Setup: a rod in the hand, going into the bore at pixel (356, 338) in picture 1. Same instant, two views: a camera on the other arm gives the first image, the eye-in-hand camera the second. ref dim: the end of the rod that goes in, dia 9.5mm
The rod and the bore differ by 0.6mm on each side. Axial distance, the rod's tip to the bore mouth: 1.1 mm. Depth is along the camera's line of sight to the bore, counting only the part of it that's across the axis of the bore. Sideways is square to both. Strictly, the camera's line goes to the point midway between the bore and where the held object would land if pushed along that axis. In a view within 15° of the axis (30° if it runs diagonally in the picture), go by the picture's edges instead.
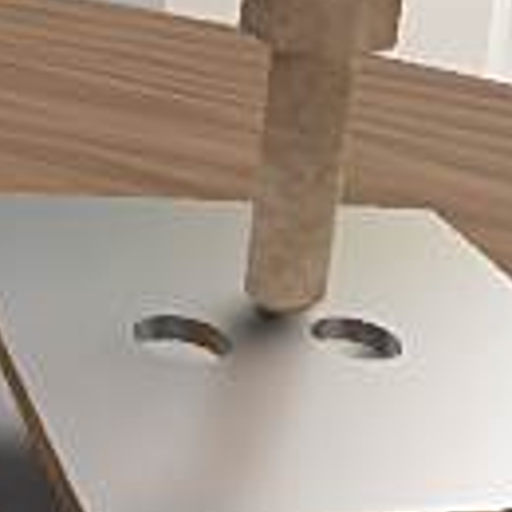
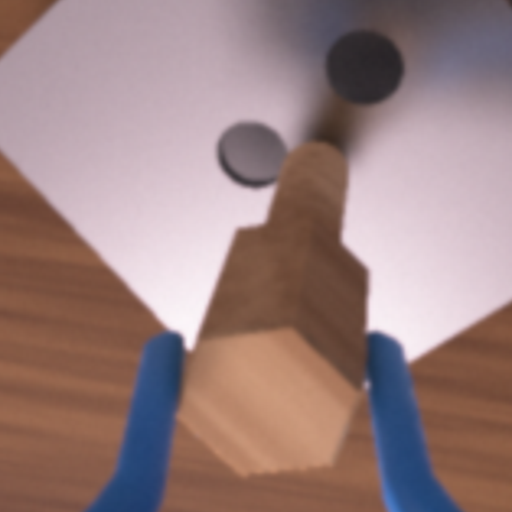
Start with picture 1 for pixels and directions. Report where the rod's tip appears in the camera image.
[283, 300]

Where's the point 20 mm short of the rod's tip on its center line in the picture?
[304, 134]

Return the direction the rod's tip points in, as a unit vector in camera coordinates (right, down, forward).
[-0.10, 0.91, 0.40]

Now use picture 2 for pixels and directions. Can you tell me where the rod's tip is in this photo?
[316, 169]

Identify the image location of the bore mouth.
[252, 155]

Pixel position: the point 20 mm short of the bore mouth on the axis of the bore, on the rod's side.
[214, 218]

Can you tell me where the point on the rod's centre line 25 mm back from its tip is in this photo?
[297, 254]

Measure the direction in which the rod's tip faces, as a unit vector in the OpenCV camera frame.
[0.13, -0.32, 0.94]

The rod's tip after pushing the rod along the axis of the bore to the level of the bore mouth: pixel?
[317, 166]

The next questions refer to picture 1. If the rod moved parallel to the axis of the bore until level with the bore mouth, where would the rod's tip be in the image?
[281, 309]

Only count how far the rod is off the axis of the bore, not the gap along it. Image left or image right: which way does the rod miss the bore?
Image left

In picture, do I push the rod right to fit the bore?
Yes

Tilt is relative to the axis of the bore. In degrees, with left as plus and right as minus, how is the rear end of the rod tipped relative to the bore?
+5°

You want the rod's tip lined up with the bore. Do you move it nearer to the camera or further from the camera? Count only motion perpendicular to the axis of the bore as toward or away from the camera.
nearer

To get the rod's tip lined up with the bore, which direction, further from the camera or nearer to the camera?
nearer
